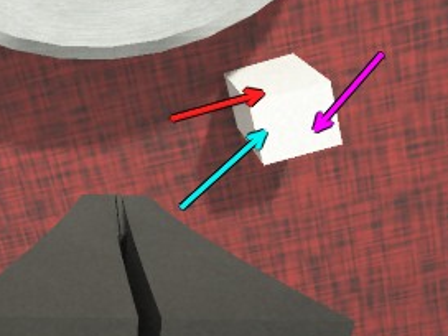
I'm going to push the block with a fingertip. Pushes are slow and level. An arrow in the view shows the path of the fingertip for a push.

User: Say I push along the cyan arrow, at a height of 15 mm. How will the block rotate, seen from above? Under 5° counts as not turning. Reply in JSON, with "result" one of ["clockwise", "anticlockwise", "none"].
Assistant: {"result": "anticlockwise"}
